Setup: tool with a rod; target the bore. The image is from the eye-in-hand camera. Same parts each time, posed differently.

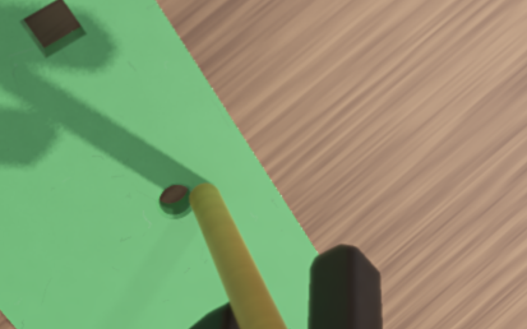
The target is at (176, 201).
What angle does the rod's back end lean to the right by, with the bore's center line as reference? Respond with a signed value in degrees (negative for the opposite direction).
0
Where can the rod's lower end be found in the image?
(204, 197)
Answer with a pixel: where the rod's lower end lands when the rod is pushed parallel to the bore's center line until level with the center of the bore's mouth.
(204, 196)

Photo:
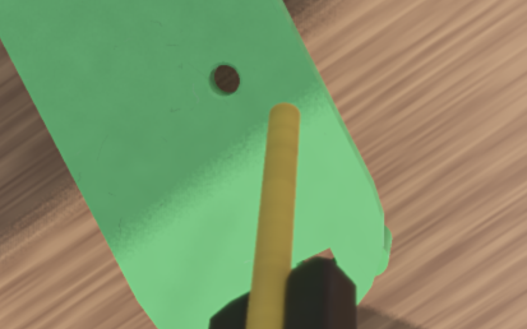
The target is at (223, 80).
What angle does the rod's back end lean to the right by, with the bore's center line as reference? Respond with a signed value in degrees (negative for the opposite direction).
5
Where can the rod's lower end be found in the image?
(284, 115)
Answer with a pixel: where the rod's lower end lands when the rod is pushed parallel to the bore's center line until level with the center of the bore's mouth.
(294, 104)

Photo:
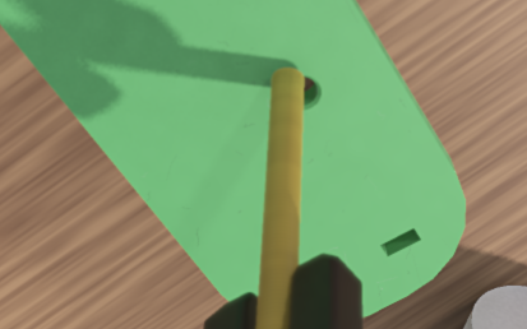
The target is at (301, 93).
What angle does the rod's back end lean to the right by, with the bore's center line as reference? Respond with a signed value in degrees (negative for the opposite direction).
-7
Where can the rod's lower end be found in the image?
(287, 79)
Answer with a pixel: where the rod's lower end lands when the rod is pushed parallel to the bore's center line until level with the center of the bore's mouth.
(287, 76)
